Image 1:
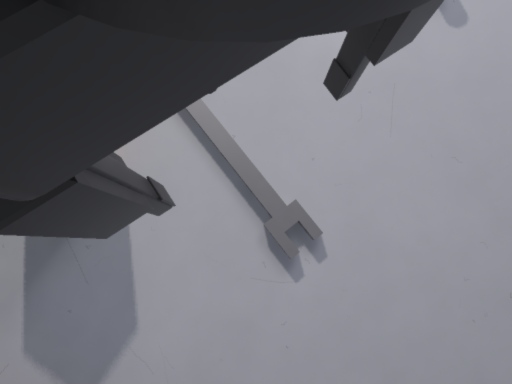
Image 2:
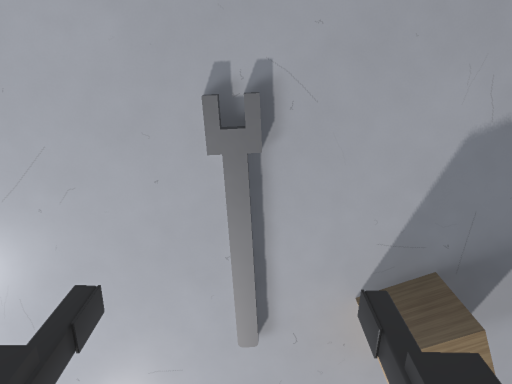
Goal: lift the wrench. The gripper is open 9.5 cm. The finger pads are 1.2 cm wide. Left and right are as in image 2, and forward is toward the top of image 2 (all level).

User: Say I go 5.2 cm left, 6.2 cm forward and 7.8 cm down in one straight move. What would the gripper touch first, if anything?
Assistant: Nothing
